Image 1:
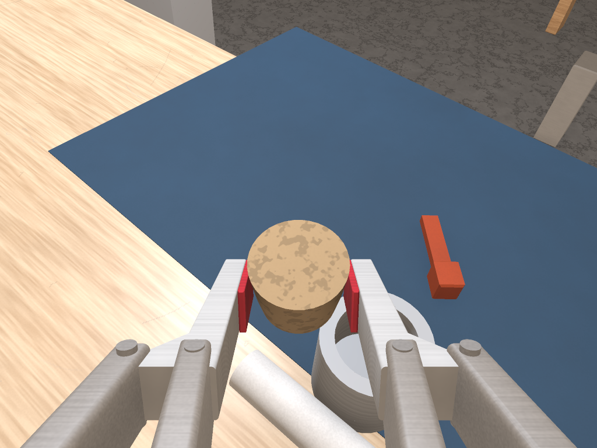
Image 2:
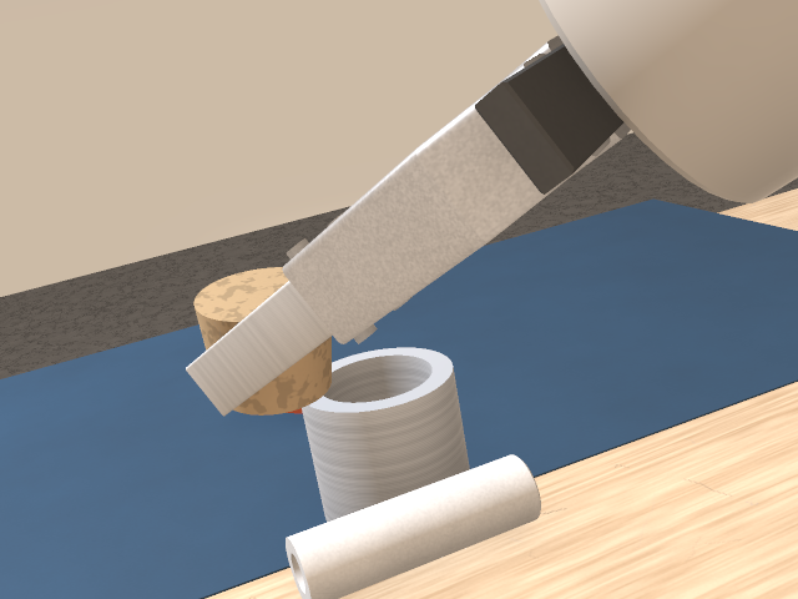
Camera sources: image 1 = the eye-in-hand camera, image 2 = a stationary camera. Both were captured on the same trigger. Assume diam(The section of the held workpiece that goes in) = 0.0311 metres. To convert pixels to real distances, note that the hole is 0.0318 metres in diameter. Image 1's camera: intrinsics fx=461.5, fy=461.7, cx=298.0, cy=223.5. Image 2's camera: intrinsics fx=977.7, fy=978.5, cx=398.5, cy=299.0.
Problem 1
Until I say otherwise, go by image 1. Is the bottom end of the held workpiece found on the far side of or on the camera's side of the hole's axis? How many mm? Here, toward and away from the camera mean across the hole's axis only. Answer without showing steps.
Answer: 3 mm to the far side
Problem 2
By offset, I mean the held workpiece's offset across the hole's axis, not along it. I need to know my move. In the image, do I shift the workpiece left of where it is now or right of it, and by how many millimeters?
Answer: Right of it, 32 mm
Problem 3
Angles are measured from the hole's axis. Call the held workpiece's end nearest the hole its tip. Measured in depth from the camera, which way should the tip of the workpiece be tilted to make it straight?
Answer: Toward the camera
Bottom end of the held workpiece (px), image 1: (298, 297)
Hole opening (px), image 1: (377, 339)
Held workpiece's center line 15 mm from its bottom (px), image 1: (298, 278)
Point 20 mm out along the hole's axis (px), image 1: (387, 312)
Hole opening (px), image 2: (375, 377)
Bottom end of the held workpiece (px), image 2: (276, 386)
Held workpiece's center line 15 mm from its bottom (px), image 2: (268, 333)
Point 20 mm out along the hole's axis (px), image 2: (362, 310)
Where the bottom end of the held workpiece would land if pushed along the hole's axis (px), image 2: (285, 424)
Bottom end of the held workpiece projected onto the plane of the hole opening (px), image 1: (296, 311)
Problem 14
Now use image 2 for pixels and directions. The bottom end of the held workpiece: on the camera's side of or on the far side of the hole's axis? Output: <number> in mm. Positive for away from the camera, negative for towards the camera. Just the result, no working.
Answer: -18
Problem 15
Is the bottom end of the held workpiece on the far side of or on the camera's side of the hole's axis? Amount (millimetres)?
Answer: 18 mm to the camera's side
